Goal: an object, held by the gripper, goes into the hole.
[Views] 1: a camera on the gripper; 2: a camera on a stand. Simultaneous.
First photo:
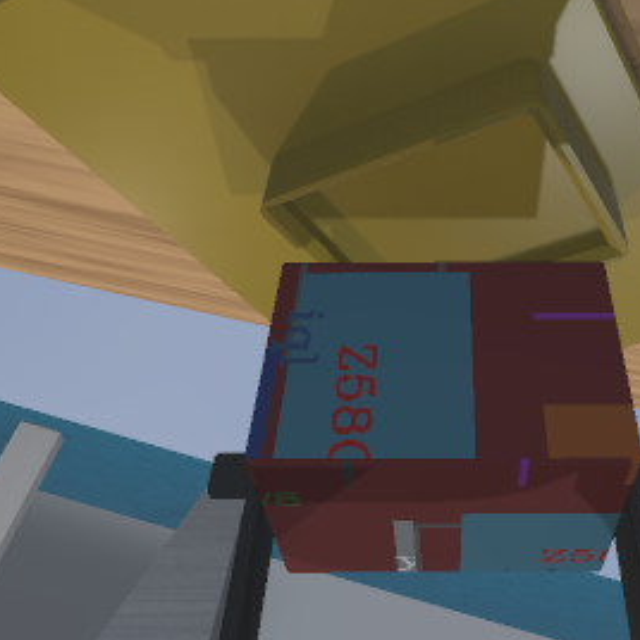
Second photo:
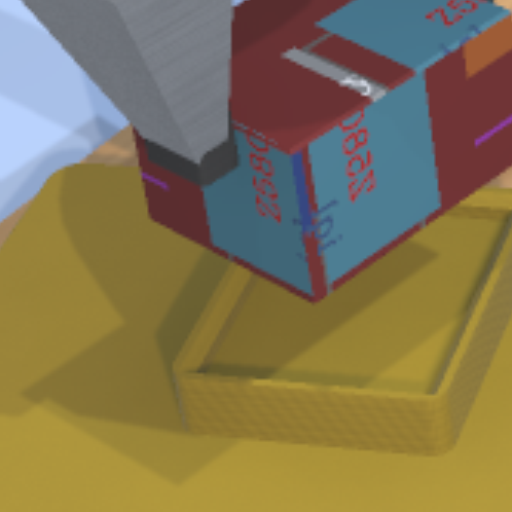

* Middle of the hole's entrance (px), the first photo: (449, 232)
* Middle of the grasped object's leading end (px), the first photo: (443, 329)
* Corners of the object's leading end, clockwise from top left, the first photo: (288, 262), (598, 261), (572, 384), (314, 385)
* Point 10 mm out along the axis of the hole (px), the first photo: (450, 275)
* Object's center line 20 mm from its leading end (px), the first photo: (444, 446)
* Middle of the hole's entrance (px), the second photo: (359, 279)
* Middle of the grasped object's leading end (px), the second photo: (342, 189)
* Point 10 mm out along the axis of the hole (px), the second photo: (352, 233)
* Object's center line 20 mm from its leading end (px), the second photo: (328, 92)
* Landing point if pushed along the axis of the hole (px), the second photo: (356, 284)
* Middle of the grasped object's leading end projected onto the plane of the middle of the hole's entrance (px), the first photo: (443, 234)

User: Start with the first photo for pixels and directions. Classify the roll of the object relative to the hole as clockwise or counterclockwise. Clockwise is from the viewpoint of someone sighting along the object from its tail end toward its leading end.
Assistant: Clockwise

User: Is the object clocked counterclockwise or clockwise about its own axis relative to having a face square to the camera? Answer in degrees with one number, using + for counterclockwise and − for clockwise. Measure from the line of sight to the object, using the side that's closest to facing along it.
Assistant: 0

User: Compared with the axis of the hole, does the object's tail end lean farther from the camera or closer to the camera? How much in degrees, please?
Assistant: 0°

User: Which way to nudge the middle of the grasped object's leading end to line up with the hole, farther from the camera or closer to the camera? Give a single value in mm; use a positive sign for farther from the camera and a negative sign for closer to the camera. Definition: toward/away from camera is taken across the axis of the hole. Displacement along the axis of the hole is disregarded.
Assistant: -1

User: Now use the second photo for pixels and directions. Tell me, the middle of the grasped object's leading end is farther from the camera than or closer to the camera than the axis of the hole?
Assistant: Closer

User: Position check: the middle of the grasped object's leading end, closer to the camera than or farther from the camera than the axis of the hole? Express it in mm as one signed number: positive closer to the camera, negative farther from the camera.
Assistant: 1
